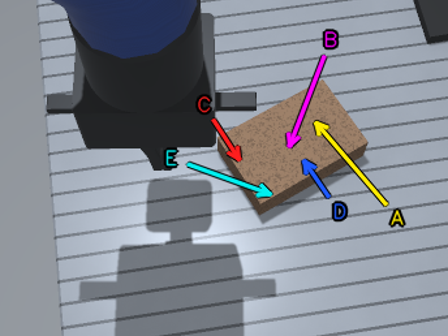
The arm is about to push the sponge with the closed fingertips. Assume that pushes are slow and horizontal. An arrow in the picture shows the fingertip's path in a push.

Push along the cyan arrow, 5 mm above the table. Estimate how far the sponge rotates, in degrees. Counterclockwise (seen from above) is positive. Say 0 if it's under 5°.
24
